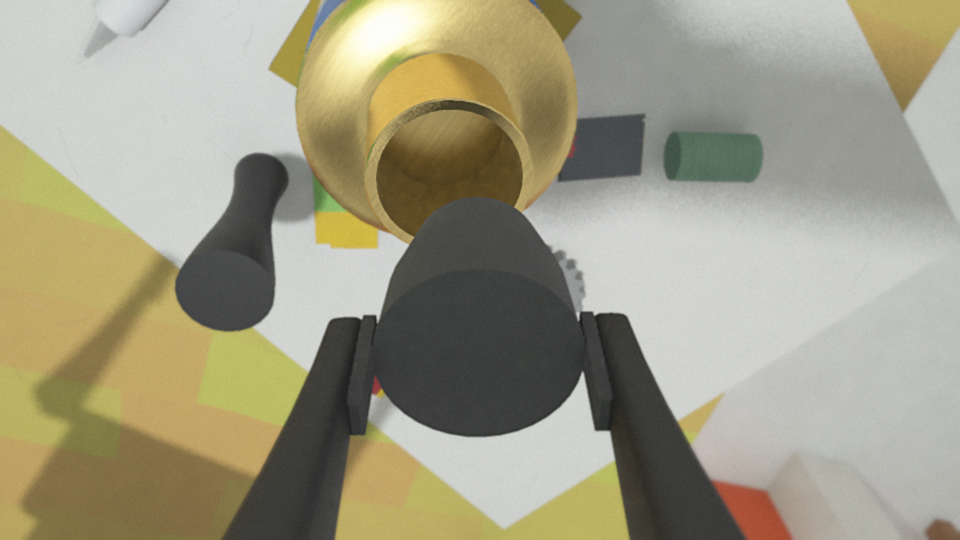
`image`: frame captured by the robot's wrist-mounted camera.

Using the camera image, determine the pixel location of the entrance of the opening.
(450,180)

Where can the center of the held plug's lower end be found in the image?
(477,253)

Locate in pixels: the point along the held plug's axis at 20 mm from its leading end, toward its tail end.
(478,314)

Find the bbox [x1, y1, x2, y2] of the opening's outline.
[376, 109, 522, 244]

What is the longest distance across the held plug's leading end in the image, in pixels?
126 px

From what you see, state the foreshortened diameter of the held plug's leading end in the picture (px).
108 px

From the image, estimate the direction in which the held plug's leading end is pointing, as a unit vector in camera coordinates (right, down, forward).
[-0.01, -0.53, 0.85]

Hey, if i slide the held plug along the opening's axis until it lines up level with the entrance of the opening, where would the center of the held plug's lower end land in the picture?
(464,191)

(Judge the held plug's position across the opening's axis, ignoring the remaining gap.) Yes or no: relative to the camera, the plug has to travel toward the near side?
Yes

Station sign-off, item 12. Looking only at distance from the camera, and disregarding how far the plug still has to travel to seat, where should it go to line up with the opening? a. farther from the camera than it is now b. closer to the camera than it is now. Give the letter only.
b

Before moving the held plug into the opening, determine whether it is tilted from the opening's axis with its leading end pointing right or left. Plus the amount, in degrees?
Right, 6°

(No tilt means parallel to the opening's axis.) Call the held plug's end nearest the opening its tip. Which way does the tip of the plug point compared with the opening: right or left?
Right

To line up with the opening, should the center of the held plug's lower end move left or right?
Left

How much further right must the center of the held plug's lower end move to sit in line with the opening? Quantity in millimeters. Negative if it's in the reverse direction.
-3
